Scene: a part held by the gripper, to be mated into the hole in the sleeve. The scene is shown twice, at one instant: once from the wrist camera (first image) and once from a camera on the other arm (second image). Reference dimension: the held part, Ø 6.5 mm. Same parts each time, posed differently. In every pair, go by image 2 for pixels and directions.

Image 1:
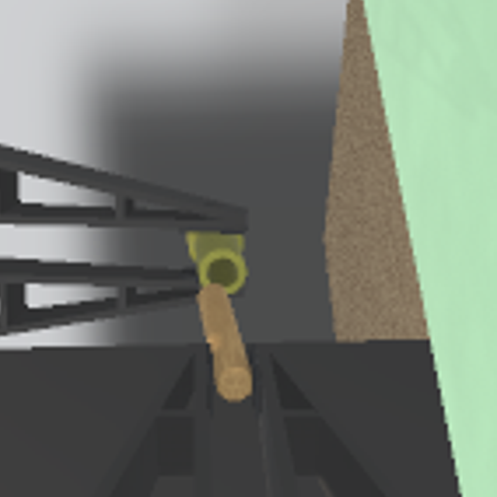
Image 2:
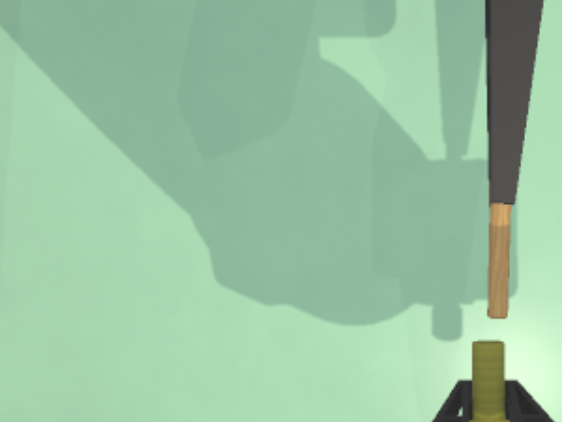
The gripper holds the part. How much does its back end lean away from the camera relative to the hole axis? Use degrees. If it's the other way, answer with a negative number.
2

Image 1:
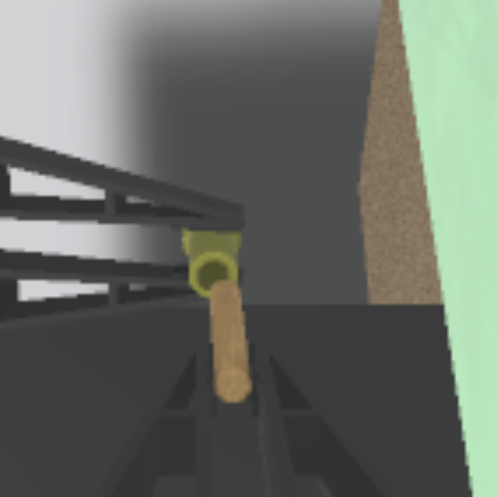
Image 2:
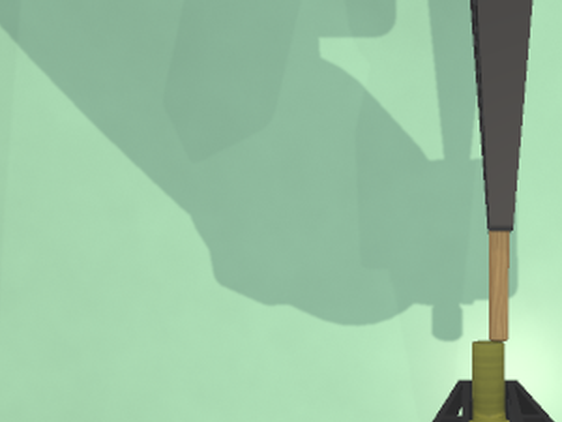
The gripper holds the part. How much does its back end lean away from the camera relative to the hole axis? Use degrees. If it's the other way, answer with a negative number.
0
